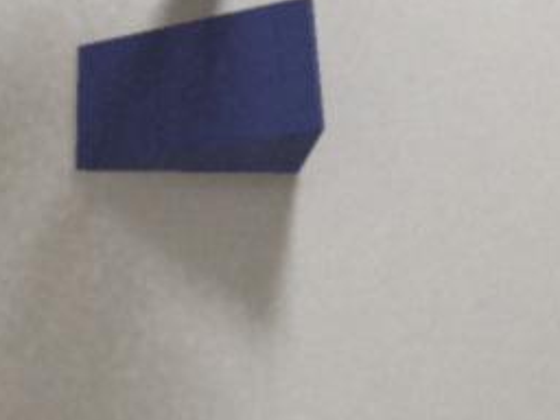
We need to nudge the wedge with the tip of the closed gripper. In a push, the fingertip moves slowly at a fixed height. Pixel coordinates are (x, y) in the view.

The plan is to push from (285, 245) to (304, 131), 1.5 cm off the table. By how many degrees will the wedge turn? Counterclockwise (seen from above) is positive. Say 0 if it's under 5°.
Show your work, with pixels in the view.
In the view, it goes mostly up.
The center of mass is at (221, 93).
The push's line passes right of the center of mass.
Pushing up, right of the center of mass, turns it counterclockwise.
Answer: 16
